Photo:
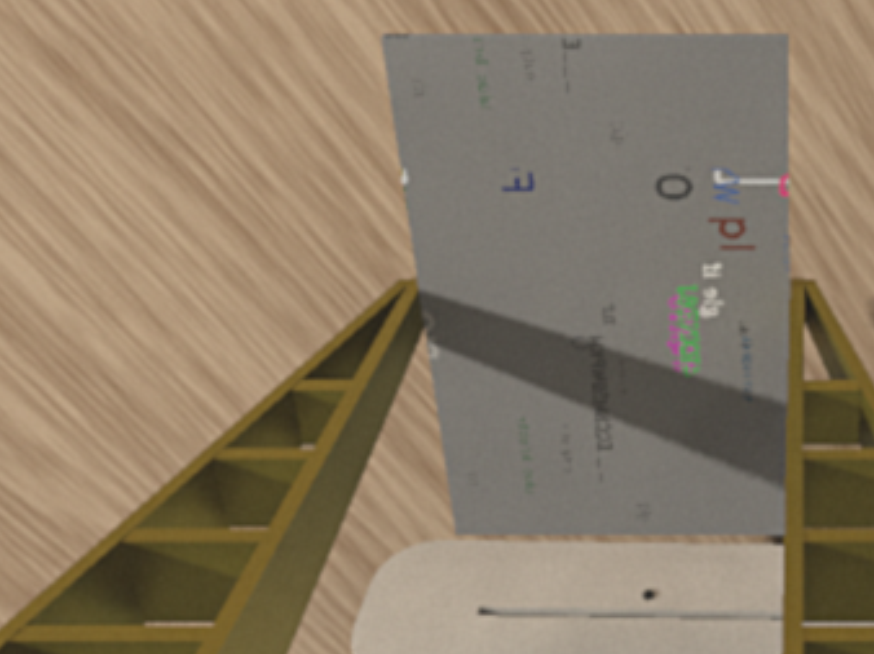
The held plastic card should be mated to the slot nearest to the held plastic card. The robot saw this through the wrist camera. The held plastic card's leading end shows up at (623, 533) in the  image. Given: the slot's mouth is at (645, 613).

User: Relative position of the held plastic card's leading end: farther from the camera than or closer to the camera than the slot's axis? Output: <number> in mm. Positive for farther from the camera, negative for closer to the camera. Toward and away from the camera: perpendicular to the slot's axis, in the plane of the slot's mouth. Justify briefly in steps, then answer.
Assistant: Tip at (623, 533), slot at (645, 613)
Gap along the axis ≈ 13.8 mm
Pushed straight in, it lands at (627, 595)
Its miss has a component of 19.6 px farther from the camera
Scale that way ≈ 4.64 px/mm
Offset = 19.6 / 4.64 = 4.2 mm
So: 4.2

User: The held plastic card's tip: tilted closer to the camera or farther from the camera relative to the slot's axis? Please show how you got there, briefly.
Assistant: If it were straight, the held plastic card would be seen about 46° from end-on
It's seen about 48° from end-on
Its back end leans 48 - 46 = 2° farther from the camera, so its tip points closer to the camera
So: closer

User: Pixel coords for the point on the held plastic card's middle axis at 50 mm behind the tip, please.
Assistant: (603, 267)

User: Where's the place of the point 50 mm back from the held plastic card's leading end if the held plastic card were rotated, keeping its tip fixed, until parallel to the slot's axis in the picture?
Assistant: (607, 274)
